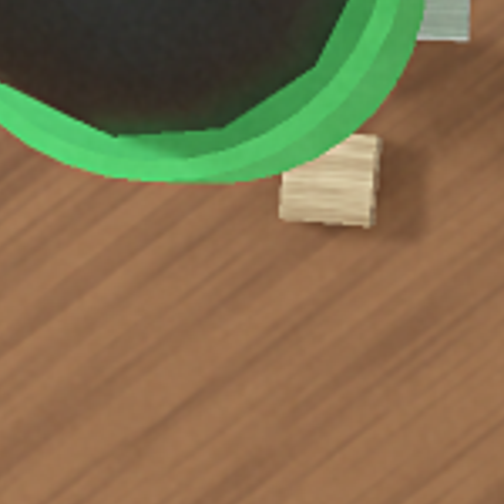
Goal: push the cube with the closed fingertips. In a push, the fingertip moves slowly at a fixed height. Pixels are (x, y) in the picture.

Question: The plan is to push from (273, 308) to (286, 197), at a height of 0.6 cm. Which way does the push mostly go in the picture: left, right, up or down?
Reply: up

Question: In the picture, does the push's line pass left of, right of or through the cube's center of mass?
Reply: Left of it

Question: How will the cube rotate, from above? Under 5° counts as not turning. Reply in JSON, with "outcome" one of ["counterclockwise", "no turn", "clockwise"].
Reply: {"outcome": "clockwise"}
